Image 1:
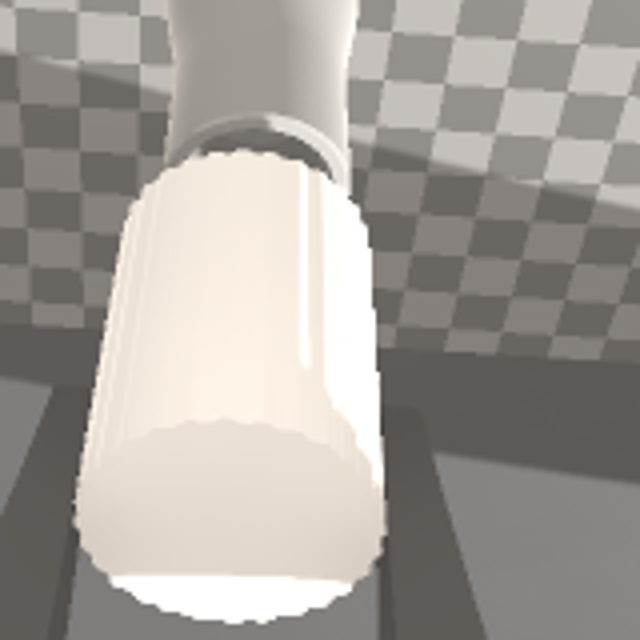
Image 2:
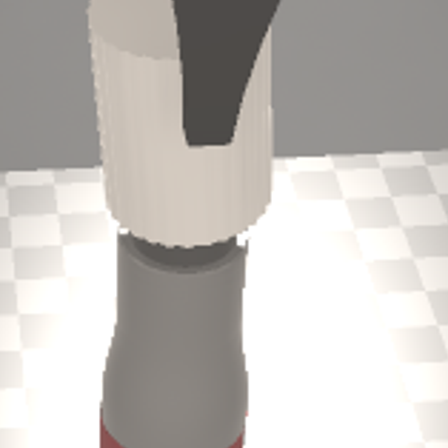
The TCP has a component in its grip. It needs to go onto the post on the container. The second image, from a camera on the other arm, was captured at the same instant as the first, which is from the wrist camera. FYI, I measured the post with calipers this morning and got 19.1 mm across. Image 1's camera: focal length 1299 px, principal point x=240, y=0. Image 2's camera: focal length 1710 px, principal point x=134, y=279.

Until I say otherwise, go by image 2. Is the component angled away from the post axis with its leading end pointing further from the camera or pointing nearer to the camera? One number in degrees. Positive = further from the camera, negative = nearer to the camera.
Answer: 2
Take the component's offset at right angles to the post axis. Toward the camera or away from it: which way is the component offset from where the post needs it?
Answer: Toward
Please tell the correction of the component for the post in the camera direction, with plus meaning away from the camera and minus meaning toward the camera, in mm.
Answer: +0.8 mm
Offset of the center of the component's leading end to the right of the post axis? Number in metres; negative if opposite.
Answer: 0.0005
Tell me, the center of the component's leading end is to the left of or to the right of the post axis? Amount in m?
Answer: right, 0.0005 m
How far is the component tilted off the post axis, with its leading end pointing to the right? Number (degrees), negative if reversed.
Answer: 5
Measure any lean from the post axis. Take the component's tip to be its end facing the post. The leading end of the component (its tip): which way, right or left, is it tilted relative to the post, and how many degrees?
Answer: Right, 5°
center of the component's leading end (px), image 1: x=245, y=247
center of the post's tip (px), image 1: x=256, y=186
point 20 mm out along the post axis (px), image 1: x=251, y=346
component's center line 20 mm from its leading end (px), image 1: x=235, y=411
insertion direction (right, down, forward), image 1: [0.03, -0.59, 0.81]
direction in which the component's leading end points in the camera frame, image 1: [0.04, -0.51, 0.86]
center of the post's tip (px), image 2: x=183, y=232
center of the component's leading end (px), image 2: x=188, y=192
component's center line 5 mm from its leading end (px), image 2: x=187, y=164
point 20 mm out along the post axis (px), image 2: x=189, y=119
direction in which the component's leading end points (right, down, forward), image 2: [0.06, 0.74, 0.67]
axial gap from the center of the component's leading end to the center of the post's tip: 0.0081 m
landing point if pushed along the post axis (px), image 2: x=186, y=236
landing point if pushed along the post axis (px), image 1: x=247, y=188
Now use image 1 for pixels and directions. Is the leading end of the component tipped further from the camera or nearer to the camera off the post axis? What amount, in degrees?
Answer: further, 5°
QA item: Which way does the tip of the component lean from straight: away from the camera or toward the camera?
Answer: The tip leans 5° away from the camera.
